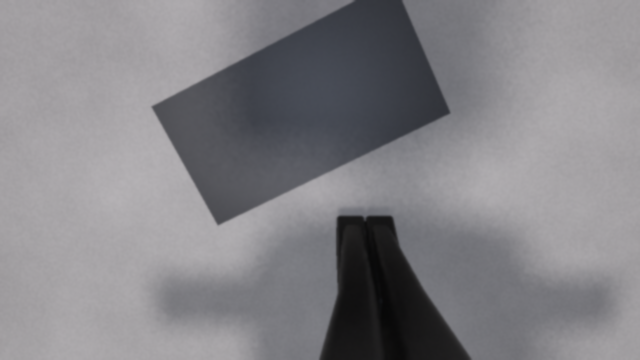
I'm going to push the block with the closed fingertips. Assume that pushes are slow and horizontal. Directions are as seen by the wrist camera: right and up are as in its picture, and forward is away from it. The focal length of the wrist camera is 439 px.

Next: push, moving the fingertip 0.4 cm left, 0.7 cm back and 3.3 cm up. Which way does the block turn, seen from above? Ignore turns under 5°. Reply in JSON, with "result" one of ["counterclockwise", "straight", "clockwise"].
{"result": "counterclockwise"}
